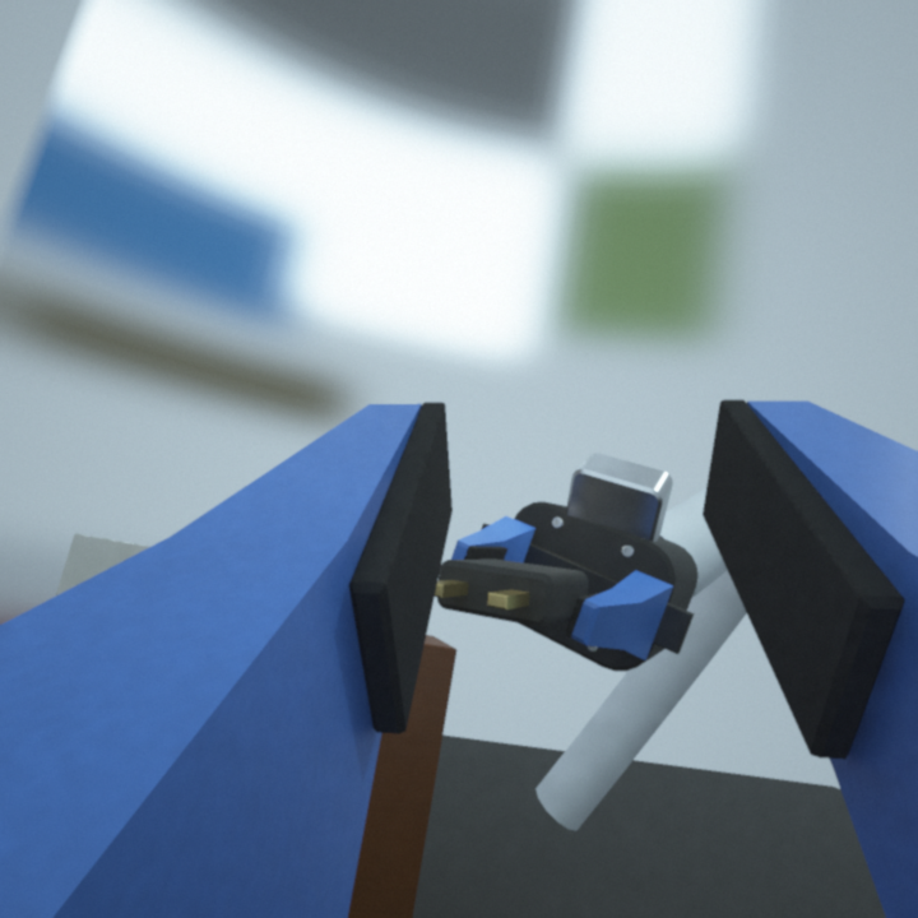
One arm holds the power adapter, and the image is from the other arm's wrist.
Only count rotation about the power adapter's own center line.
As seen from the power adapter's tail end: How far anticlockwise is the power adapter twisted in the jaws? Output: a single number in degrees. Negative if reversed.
-15.6

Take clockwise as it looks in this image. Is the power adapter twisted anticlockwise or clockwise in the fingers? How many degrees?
anticlockwise, 15.6°

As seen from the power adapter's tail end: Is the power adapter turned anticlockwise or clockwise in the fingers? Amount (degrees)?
clockwise, 15.6°

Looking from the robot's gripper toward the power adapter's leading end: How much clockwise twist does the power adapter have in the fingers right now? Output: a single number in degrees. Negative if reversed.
15.6
